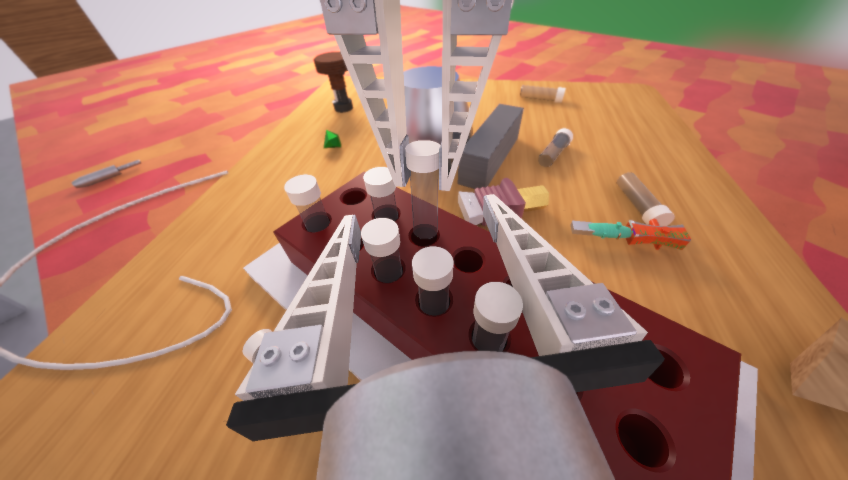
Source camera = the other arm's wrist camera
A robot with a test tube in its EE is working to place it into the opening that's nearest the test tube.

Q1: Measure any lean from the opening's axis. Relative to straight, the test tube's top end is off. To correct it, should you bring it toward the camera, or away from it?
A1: toward

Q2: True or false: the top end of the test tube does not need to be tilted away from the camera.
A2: True

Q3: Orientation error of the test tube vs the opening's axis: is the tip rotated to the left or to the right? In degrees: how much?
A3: 1.4° left

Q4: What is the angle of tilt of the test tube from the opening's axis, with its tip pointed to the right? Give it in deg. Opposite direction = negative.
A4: -1.4

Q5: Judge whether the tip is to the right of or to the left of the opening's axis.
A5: Right

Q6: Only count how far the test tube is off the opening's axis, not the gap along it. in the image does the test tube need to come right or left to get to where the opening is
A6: left

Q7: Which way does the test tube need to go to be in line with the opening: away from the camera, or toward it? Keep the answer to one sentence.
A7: It needs to go toward the camera.

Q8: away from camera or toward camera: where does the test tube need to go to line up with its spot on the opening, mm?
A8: toward camera, 1.4 mm

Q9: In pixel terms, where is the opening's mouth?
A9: (424, 234)

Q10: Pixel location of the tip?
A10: (425, 231)

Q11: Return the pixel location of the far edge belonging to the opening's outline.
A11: (423, 225)

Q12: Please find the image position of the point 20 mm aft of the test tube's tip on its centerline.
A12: (424, 201)

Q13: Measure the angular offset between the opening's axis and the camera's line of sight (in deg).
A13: 43.1

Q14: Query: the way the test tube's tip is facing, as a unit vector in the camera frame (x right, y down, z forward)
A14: [0.02, 0.76, 0.65]

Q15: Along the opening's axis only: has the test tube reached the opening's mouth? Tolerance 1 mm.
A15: Yes

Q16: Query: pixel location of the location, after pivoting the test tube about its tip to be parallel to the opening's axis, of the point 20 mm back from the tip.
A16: (424, 203)

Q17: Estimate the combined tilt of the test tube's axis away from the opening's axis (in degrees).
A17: 5.8
